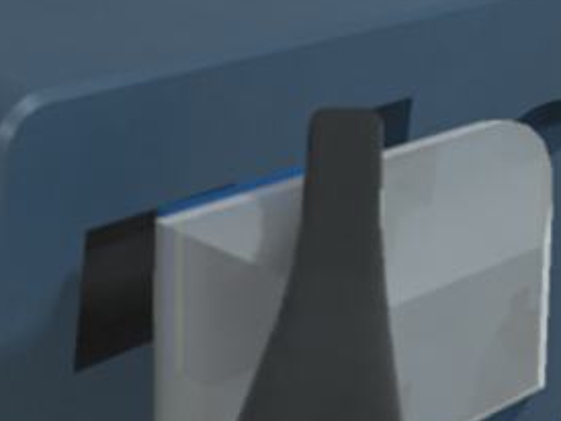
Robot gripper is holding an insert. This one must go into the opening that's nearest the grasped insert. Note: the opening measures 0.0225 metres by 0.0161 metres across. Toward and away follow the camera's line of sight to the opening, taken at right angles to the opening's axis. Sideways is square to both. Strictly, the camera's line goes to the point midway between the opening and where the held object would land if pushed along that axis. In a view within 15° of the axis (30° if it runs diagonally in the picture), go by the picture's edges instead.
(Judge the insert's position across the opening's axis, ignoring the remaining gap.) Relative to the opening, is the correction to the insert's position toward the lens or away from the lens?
Away from the lens
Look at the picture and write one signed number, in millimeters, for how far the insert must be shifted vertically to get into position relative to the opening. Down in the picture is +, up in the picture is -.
+5.5 mm
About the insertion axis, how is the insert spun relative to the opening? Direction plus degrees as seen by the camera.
CCW 2°
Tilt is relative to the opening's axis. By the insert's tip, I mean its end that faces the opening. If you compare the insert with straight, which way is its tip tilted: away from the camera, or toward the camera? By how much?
Away from the camera, 8 degrees
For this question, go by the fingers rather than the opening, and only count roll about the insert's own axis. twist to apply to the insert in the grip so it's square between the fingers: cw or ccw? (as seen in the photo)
ccw
